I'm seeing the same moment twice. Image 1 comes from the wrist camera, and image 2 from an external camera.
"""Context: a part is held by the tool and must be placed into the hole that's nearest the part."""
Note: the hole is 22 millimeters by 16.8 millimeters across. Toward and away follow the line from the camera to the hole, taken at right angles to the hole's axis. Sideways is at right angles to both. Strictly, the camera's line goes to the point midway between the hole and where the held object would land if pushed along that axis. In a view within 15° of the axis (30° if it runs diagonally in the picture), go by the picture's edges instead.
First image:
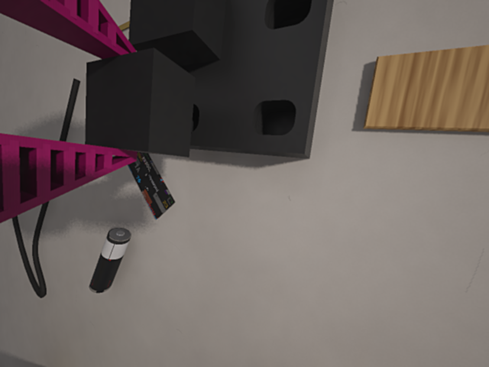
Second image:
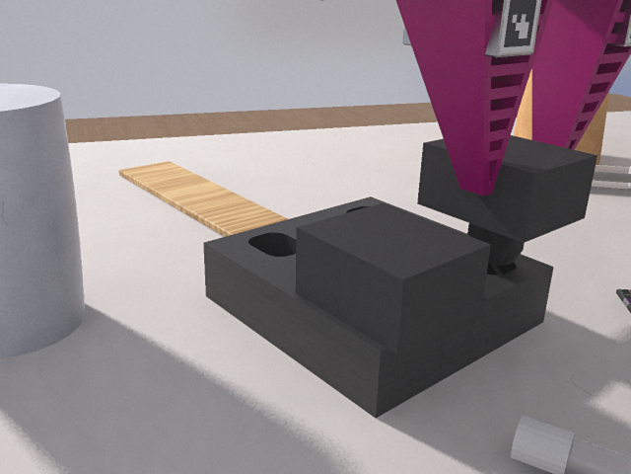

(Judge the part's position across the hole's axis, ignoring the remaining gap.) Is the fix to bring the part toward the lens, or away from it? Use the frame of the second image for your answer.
Toward the lens, 4.5 mm.
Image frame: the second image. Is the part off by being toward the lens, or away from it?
Away from the lens, 4.5 mm.
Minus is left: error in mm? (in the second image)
2.9 mm
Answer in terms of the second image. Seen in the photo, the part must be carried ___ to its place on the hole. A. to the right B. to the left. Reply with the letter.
B
